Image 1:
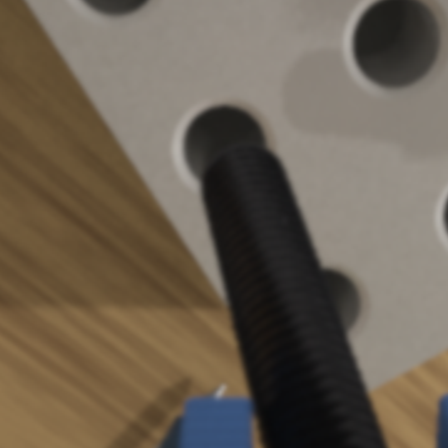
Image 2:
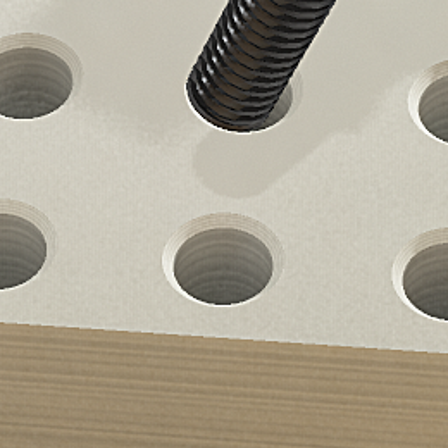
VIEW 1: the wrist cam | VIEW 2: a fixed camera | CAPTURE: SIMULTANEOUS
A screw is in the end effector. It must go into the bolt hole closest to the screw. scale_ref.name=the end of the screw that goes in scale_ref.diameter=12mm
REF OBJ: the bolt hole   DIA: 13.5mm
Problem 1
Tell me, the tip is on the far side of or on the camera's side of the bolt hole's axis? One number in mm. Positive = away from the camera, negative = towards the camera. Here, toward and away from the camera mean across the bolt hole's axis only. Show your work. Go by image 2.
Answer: Tip at [227, 97], bolt hole at [223, 259]
Gap along the axis ≈ 28.6 mm
Pushed straight in, it lands at [225, 239]
Its miss has a component of 20.1 px away from the camera
Scale that way ≈ 5.73 px/mm
Offset = 20.1 / 5.73 = 3.5 mm
Answer: +3.5

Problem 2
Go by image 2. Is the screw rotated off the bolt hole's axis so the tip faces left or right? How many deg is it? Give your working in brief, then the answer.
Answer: Tip at [227, 97]
10 mm back along its center line: [254, 49]
If it were straight, that would be at [228, 44]
The difference has a component of 26.0 px right
At about 7.94 px/mm, that's 26.0 / 7.94 = 3.3 mm
Its back end leans asin(3.3 / 10) = 19° that way, so its tip points left
Answer: Left, 19 degrees
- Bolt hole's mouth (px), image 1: [224, 150]
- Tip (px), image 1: [243, 181]
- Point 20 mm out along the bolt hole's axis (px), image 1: [221, 180]
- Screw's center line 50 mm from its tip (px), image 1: [323, 444]
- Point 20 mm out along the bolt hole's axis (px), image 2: [224, 161]
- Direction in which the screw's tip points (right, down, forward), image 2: [-0.23, 0.48, 0.85]
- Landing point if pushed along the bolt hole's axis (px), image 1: [243, 138]

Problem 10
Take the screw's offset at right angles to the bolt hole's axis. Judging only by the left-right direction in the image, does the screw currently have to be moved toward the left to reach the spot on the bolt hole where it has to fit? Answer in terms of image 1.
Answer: Yes

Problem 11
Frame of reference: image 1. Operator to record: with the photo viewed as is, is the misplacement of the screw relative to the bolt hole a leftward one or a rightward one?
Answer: Rightward
